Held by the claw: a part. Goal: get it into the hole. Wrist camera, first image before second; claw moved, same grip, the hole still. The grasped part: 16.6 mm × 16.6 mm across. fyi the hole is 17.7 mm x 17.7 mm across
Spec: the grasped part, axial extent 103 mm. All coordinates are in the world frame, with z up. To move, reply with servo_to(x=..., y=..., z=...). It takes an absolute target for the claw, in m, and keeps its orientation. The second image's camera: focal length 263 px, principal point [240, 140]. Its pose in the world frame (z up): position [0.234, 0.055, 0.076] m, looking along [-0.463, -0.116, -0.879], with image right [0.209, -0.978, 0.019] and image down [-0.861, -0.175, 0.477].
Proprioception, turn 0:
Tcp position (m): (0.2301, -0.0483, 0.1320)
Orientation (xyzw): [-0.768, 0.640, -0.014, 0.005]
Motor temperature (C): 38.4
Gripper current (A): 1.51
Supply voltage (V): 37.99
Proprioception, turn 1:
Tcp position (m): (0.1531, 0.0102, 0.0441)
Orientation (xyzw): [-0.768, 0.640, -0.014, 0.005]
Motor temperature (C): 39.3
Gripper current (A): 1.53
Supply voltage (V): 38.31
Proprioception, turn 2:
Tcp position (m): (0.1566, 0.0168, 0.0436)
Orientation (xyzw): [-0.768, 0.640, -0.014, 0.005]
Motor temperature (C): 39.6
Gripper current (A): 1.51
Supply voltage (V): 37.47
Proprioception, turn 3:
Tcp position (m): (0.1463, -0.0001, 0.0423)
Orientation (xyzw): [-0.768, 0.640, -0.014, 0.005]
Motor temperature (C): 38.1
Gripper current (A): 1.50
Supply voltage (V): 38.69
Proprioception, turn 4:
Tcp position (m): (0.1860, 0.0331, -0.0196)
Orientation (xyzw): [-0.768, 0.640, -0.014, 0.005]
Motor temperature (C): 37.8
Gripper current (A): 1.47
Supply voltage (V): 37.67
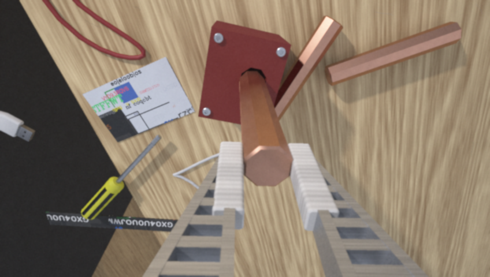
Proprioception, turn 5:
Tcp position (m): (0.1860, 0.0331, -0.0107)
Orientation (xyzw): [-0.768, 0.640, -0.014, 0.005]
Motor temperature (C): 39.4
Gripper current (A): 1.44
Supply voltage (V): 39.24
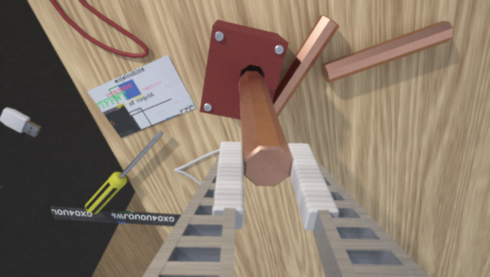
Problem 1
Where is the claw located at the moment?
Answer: (0.1860, 0.0331, -0.0107)
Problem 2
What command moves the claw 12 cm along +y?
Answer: servo_to(x=0.1860, y=0.1531, z=-0.0107)
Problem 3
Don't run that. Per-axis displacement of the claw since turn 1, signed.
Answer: (0.0329, 0.0229, -0.0548)
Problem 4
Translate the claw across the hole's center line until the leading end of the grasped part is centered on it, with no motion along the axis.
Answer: servo_to(x=0.1874, y=0.0323, z=-0.0107)
